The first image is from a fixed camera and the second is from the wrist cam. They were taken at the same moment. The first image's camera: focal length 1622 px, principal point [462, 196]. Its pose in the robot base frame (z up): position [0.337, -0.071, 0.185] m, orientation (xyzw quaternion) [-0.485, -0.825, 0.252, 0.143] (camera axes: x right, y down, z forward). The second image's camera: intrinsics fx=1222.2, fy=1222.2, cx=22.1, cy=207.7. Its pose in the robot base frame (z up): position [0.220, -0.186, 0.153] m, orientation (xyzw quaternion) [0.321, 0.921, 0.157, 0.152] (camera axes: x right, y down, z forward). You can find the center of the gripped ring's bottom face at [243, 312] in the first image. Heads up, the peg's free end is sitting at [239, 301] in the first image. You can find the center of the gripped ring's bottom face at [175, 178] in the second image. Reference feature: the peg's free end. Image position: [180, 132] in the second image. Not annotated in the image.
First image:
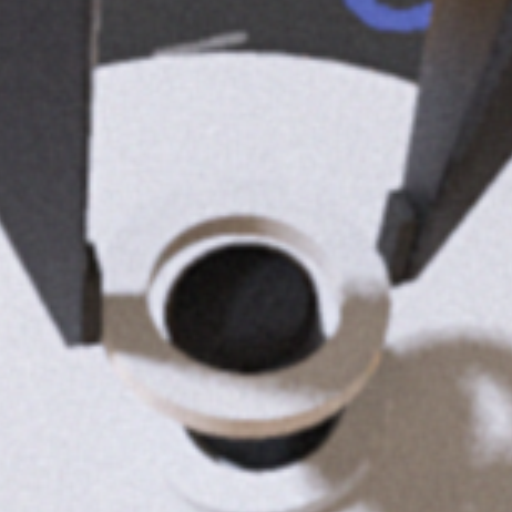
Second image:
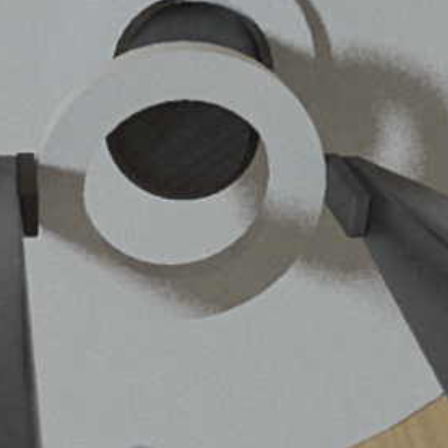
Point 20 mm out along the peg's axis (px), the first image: [219, 218]
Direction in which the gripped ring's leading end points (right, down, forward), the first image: [-0.18, 0.61, 0.77]
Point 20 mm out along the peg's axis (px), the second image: [169, 189]
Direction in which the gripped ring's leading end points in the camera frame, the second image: [-0.03, -0.38, 0.92]
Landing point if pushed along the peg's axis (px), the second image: [177, 165]
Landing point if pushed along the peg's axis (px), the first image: [248, 330]
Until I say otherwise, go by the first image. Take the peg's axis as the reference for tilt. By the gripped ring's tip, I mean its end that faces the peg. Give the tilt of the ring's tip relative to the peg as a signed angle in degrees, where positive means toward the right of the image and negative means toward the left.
-12°
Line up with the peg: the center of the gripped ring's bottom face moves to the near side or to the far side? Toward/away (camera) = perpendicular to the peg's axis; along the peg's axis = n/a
Far side
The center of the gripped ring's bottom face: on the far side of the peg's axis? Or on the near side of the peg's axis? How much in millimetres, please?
Near side, 5 mm
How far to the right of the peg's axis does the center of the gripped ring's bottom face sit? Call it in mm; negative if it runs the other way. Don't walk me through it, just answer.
0
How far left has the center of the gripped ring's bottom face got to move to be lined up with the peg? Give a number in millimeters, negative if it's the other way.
0
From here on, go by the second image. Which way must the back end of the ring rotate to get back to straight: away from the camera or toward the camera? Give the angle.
Away from the camera, 2°
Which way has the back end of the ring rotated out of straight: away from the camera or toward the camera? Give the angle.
Toward the camera, 2°
